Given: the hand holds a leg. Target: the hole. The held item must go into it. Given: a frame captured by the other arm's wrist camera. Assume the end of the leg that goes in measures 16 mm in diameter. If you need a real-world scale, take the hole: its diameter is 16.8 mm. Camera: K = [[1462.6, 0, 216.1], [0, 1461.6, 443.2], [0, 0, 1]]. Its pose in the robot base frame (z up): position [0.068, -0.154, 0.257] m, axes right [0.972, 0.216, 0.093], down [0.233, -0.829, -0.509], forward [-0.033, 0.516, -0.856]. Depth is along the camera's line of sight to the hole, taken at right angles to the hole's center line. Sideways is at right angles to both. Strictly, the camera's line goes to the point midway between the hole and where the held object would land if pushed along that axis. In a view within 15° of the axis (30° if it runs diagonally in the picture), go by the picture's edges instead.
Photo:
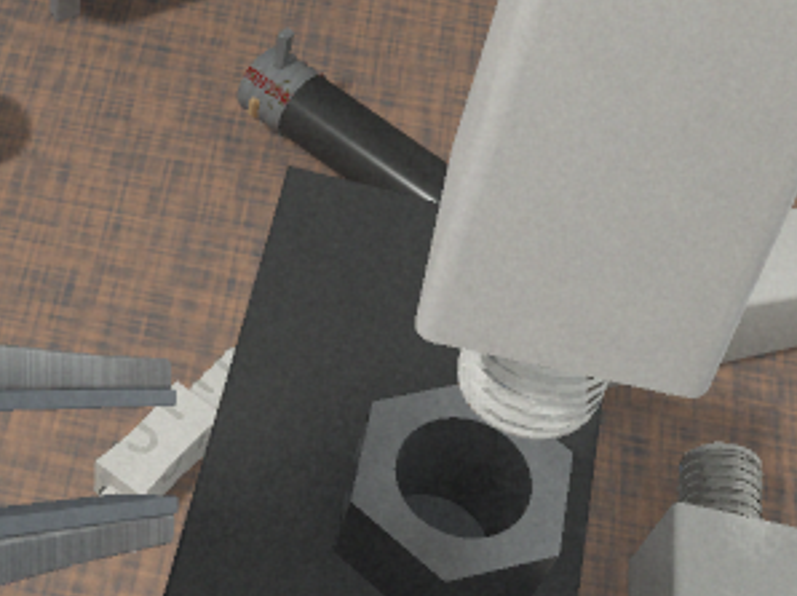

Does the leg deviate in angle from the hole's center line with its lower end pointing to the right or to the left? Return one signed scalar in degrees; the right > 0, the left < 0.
4
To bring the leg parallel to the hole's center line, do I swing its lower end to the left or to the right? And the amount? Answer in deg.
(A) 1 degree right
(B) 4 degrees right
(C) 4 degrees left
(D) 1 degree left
C
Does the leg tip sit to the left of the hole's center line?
No
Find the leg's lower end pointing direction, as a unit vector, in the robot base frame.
[0.06, -0.04, -1.00]
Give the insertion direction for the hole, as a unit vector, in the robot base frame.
[0.00, 0.00, -1.00]
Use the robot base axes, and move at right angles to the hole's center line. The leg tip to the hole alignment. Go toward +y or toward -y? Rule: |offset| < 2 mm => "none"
none
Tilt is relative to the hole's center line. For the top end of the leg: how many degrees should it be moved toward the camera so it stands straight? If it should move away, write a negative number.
+2°
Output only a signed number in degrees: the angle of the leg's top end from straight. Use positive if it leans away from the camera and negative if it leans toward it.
2
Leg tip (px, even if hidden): [527, 382]
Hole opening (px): [463, 476]
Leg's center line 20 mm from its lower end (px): [573, 260]
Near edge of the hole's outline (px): [437, 530]
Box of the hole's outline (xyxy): [395, 417, 532, 538]
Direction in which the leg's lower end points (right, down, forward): [-0.05, 0.56, 0.83]
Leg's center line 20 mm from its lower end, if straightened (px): [584, 269]
